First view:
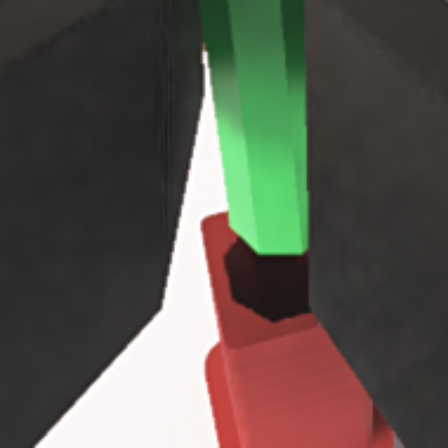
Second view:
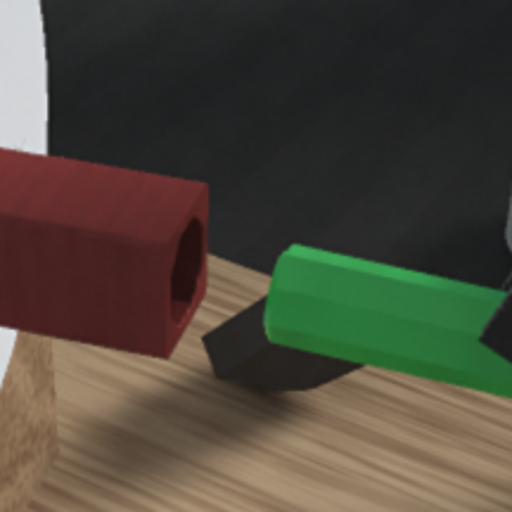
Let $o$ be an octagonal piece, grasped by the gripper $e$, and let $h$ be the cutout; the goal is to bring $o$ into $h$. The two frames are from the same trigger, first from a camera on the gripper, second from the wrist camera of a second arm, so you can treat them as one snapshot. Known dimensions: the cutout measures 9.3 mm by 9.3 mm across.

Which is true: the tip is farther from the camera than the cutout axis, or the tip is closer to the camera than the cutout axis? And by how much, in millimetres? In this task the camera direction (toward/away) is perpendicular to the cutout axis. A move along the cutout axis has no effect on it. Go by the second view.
0.4 mm closer
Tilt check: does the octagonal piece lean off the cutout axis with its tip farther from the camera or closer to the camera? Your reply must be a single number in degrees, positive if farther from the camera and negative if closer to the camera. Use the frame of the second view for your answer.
-1
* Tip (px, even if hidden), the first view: (283, 210)
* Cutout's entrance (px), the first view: (283, 263)
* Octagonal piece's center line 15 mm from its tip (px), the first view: (272, 99)
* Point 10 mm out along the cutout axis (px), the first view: (276, 202)
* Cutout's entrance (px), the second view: (187, 271)
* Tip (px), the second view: (275, 291)
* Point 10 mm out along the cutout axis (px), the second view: (294, 291)
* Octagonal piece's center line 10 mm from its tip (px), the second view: (384, 316)
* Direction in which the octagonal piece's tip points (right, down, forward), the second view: [-0.96, -0.24, 0.14]
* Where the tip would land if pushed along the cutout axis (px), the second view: (185, 274)
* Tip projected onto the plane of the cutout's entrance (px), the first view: (288, 261)
